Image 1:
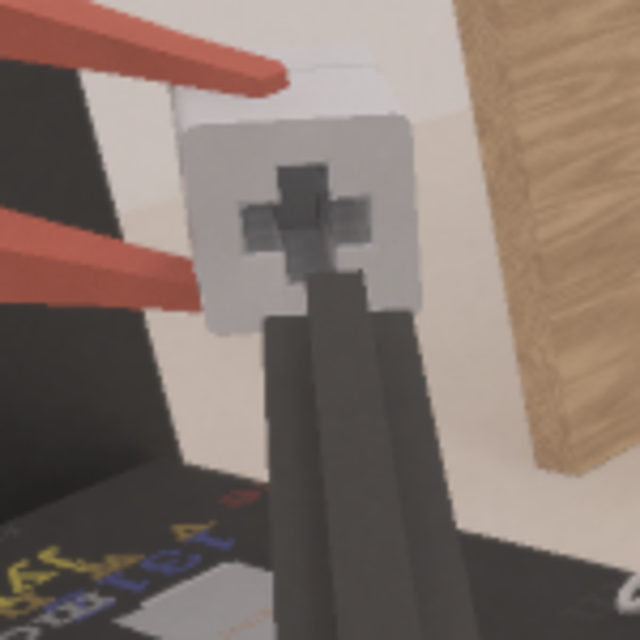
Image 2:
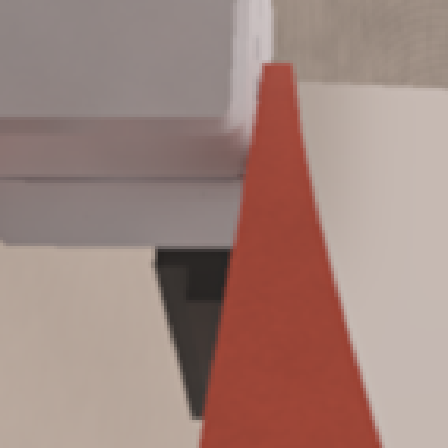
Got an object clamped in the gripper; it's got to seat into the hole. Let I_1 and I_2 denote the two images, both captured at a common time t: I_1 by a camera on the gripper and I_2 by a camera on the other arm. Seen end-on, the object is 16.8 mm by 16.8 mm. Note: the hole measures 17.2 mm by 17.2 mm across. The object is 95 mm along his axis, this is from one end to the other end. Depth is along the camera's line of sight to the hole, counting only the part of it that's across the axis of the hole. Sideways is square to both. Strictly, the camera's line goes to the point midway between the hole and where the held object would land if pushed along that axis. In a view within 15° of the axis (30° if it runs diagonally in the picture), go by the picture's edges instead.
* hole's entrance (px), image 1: [307, 226]
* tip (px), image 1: [339, 338]
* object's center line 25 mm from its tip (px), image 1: [352, 443]
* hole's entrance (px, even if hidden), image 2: [140, 118]
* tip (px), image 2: [211, 245]
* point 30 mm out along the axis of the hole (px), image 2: [170, 196]
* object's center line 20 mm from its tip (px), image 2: [217, 289]
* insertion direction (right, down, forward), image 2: [0.01, -0.48, -0.88]
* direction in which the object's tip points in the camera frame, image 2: [0.04, -0.55, -0.83]
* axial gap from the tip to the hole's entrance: 48 mm
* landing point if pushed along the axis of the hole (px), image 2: [175, 133]
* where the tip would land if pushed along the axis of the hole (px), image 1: [291, 198]
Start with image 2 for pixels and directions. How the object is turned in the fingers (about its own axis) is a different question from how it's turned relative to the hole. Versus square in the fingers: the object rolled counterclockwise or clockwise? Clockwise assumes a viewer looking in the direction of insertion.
clockwise
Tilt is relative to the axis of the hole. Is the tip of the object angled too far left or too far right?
Too far right
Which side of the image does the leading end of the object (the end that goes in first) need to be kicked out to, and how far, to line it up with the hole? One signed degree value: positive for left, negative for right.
4°
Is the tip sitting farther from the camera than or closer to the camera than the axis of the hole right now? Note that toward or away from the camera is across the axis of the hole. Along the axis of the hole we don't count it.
closer
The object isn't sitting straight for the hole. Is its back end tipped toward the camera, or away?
Toward
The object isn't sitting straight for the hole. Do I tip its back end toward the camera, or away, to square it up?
Away
